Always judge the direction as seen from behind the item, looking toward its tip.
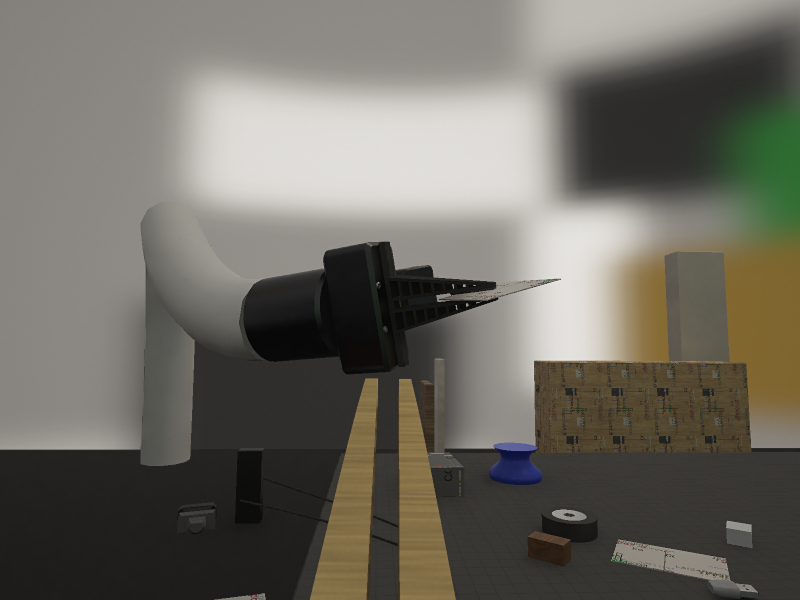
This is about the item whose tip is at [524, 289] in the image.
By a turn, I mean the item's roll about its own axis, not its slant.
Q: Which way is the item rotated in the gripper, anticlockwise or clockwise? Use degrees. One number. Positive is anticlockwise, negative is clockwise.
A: -5
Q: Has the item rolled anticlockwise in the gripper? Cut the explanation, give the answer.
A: no
